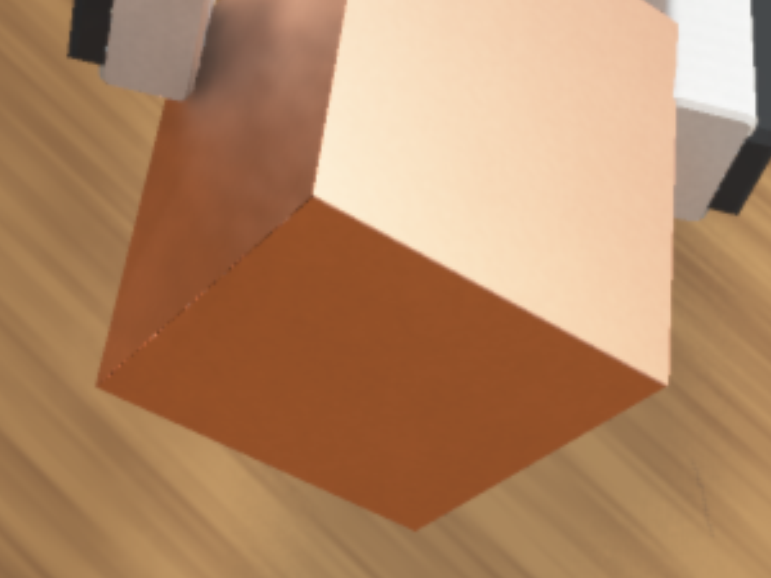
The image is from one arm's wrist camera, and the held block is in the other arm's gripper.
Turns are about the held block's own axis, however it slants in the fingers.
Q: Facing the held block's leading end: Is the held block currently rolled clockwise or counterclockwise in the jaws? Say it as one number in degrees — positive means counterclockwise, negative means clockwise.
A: -23

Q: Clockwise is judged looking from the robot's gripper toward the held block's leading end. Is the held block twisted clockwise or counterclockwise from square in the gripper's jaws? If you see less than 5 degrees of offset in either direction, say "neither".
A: Counterclockwise

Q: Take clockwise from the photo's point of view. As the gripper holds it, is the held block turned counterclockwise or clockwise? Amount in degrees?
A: Clockwise, 23 degrees

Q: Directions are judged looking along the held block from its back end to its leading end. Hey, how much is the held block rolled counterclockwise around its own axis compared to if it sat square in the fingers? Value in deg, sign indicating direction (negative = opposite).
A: 23
